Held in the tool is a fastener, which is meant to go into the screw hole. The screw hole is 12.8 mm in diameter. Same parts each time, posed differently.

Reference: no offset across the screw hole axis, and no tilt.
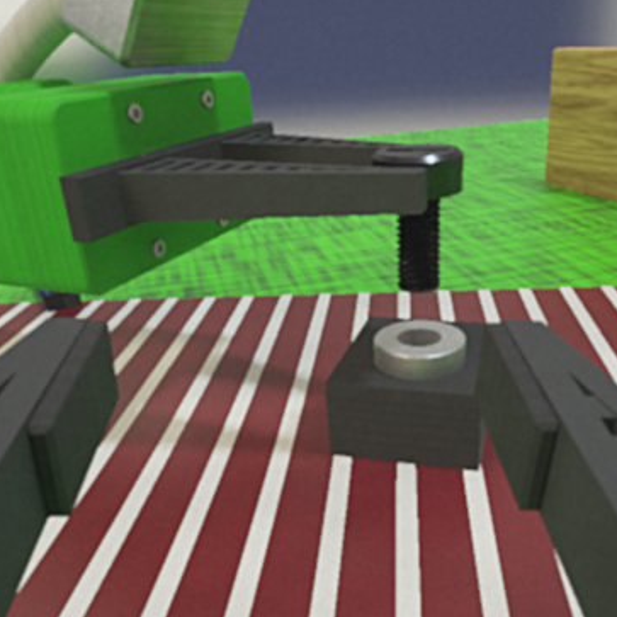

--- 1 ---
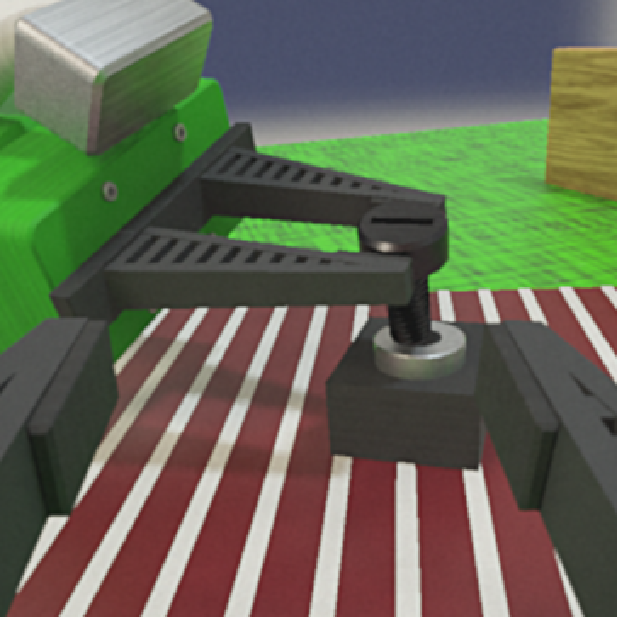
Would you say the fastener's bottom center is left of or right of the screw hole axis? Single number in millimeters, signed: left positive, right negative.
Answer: 2
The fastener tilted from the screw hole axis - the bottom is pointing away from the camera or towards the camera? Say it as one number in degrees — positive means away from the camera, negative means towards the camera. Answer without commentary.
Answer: 17
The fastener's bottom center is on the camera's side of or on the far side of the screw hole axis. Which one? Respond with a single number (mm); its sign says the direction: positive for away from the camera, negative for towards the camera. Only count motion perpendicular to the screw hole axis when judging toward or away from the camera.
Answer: -1
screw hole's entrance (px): (419, 337)
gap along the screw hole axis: 2 mm

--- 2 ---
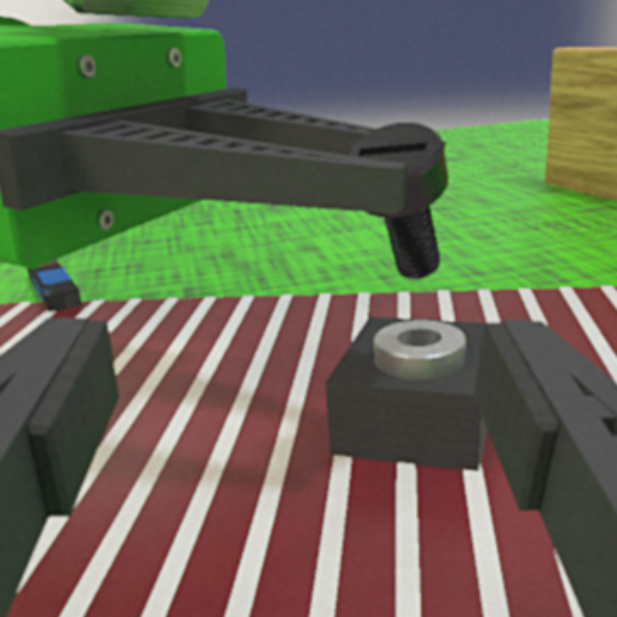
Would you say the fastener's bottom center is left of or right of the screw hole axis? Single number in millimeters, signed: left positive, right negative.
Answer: 0
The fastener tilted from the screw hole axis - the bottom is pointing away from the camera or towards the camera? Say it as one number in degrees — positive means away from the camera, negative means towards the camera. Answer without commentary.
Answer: 26
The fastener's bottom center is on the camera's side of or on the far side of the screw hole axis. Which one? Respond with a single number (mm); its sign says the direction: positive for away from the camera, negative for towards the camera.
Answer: -4
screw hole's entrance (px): (419, 337)
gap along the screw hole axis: 22 mm

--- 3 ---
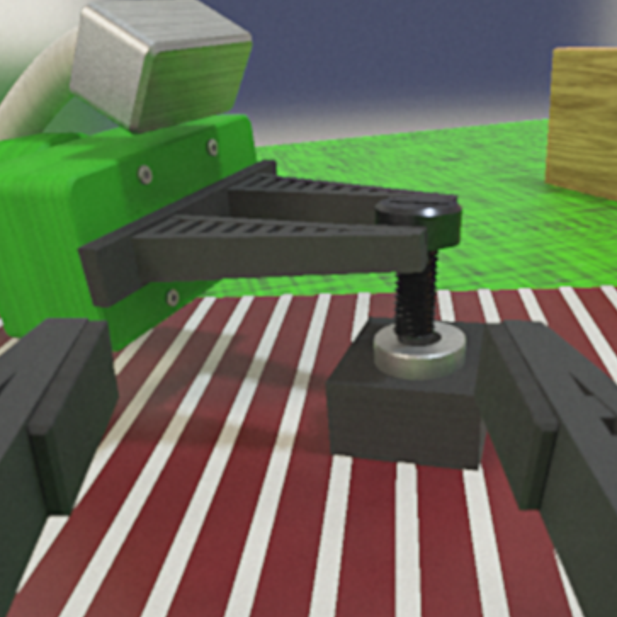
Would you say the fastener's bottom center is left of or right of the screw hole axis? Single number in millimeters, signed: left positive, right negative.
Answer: 1
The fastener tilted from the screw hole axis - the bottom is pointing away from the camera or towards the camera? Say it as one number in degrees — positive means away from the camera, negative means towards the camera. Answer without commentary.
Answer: -4
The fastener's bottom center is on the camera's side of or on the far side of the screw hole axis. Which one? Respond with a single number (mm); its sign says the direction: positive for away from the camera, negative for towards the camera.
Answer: 0
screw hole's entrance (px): (419, 337)
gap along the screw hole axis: 2 mm

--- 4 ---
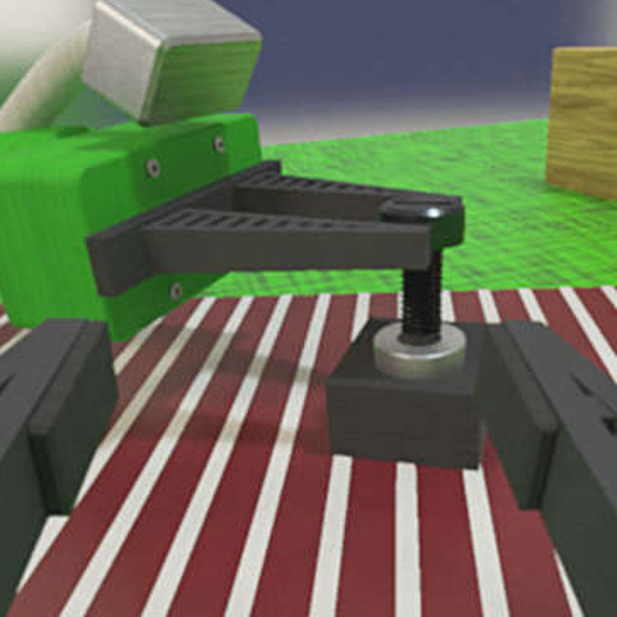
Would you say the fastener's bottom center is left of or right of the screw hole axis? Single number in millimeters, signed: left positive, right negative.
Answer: -1
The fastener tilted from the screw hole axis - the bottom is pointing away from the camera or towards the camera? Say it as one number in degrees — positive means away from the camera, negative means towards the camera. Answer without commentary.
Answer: -3
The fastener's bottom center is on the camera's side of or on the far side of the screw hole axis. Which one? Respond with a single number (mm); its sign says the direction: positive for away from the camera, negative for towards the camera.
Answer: 2
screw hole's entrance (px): (419, 337)
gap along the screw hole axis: 1 mm

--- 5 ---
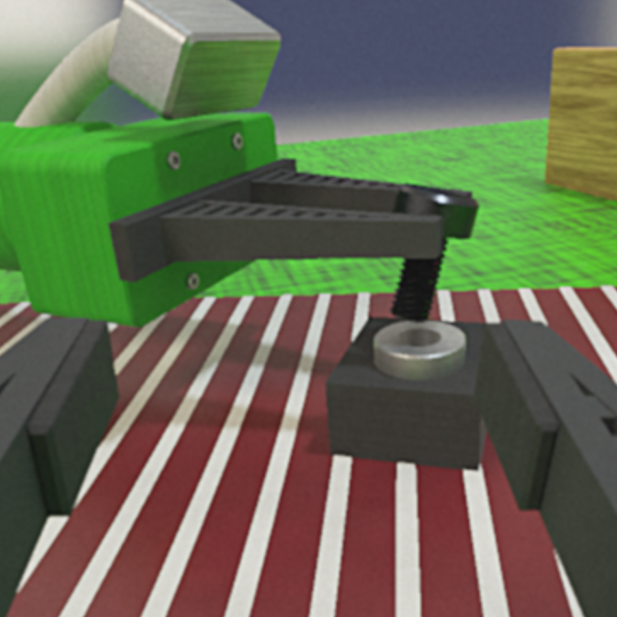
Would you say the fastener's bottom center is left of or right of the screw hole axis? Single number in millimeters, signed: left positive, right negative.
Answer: 3
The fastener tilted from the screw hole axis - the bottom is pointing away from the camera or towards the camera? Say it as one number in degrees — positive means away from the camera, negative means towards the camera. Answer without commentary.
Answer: -6
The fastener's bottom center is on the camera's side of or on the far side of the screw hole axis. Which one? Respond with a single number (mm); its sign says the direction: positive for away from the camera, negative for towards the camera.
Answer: 8
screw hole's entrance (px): (419, 337)
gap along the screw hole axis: 3 mm

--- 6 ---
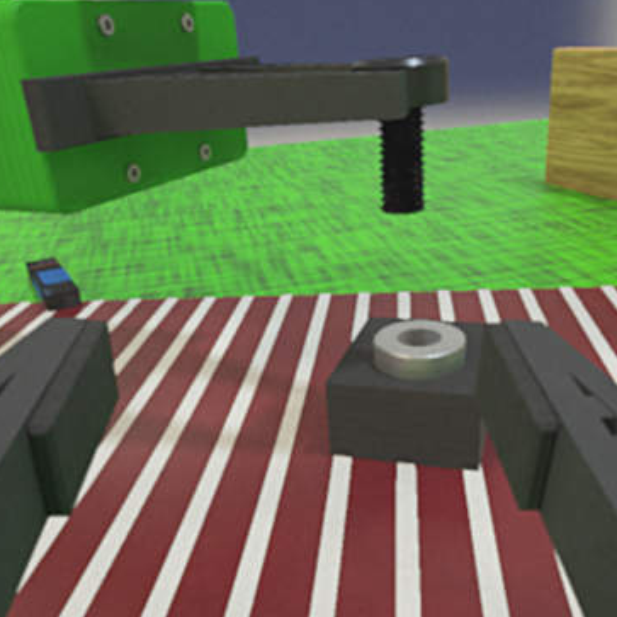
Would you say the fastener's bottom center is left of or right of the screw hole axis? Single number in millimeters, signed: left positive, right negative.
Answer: 4
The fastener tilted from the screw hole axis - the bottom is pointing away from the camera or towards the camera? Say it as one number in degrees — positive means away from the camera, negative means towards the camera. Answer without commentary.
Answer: 0
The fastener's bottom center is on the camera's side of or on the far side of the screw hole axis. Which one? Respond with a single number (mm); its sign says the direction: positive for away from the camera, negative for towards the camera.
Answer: 0
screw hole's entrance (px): (419, 337)
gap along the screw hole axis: 36 mm

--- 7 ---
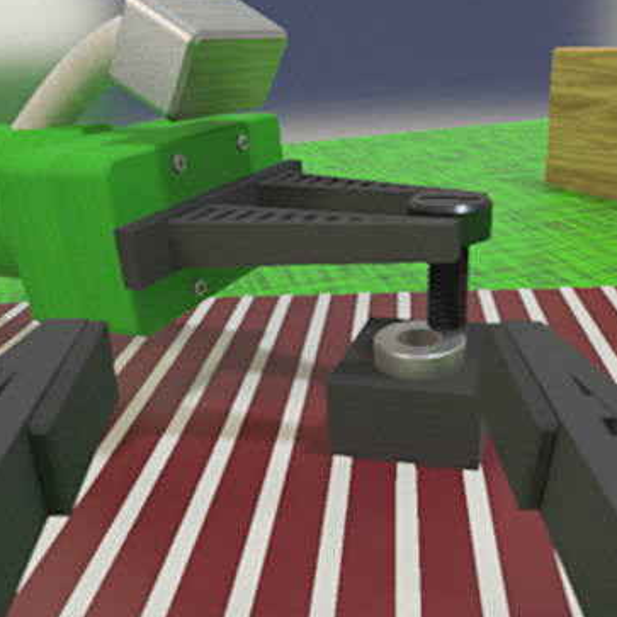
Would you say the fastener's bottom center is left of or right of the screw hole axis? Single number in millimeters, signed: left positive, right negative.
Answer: -8
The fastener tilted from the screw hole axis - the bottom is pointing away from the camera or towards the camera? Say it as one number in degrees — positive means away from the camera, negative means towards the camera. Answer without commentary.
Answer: -1
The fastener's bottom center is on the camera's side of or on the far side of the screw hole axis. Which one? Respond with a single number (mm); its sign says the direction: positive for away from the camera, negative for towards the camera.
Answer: 5
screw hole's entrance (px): (419, 337)
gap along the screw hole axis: 2 mm
